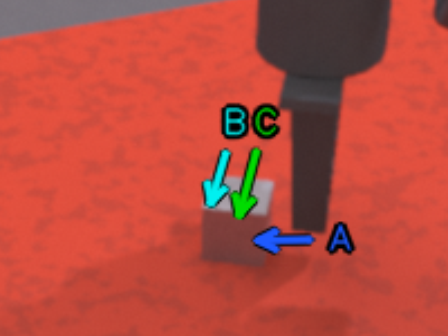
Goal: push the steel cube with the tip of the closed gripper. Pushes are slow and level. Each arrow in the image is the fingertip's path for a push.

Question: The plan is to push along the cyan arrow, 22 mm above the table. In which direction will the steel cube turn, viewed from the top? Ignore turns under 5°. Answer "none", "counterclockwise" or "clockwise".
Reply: counterclockwise
